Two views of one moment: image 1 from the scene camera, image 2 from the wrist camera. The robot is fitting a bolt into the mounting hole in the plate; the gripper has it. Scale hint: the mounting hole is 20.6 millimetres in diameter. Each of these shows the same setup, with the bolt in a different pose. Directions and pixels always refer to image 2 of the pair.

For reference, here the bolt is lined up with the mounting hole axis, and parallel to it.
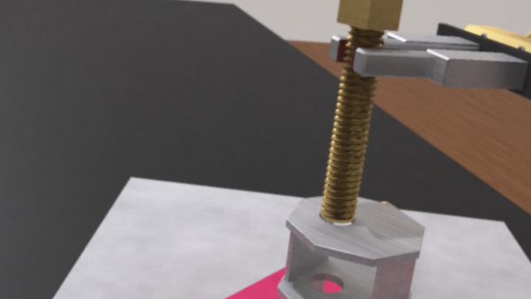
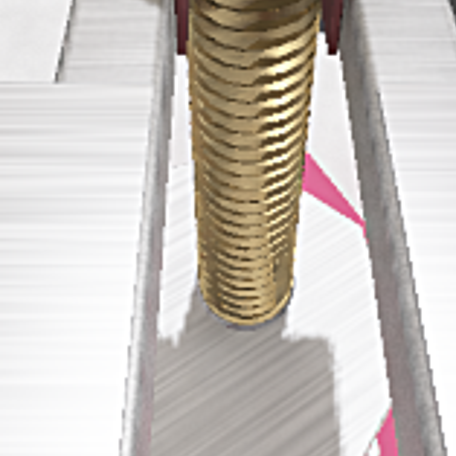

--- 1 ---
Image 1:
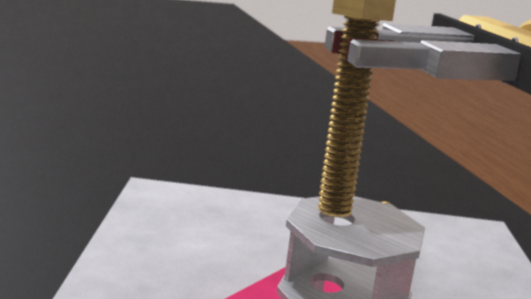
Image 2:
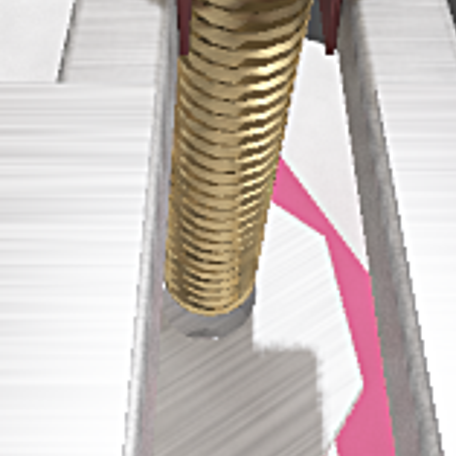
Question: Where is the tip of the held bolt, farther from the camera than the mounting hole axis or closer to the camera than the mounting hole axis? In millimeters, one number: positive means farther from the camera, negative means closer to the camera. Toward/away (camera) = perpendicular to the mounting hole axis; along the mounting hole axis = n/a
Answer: 2
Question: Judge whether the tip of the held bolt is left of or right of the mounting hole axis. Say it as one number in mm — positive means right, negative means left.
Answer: 0
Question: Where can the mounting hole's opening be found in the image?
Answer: (207, 289)

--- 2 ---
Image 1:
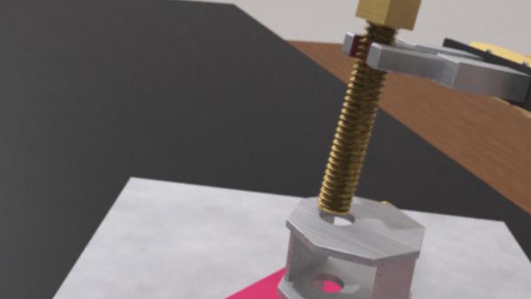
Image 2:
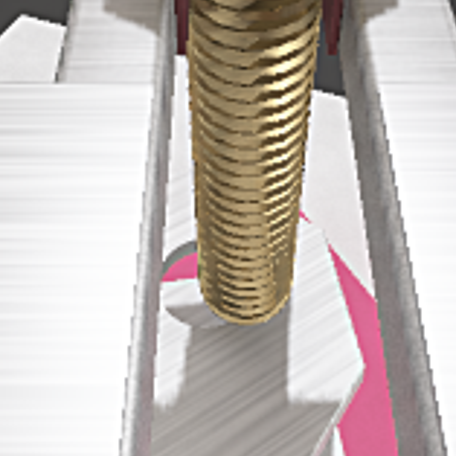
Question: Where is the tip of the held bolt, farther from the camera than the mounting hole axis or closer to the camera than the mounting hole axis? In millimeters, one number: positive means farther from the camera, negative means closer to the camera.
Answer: -1
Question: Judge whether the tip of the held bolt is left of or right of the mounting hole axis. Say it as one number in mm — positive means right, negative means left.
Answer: 8
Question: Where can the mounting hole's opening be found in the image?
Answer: (206, 280)

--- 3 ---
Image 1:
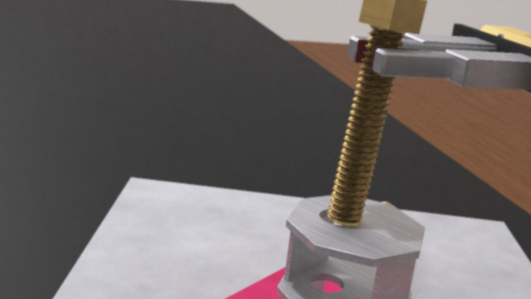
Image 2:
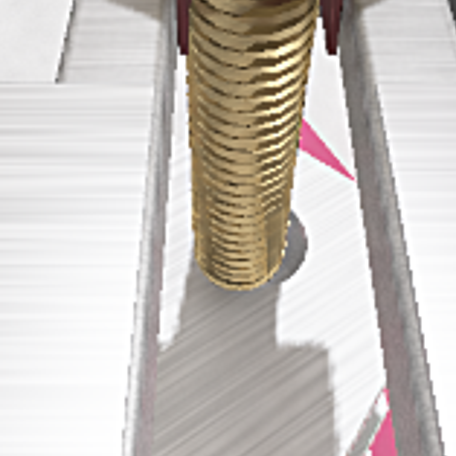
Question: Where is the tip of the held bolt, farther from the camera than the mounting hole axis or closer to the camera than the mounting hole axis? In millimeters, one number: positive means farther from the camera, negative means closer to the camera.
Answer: -2
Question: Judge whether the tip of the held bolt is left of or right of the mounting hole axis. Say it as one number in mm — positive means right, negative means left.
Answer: -5
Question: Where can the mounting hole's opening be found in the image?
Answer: (260, 240)
